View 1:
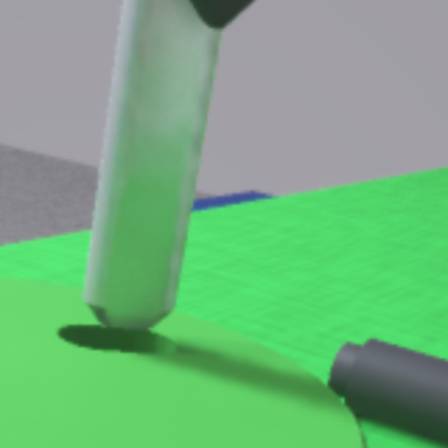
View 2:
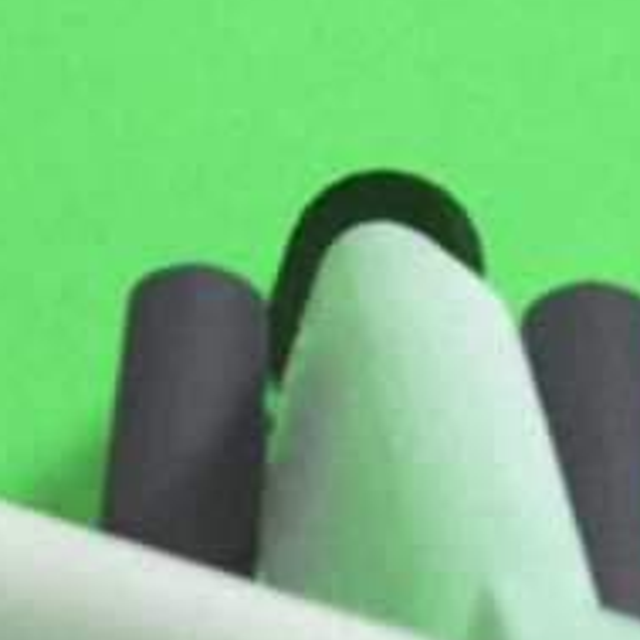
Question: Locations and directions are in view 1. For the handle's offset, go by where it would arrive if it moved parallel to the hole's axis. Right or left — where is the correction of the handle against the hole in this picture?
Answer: Left
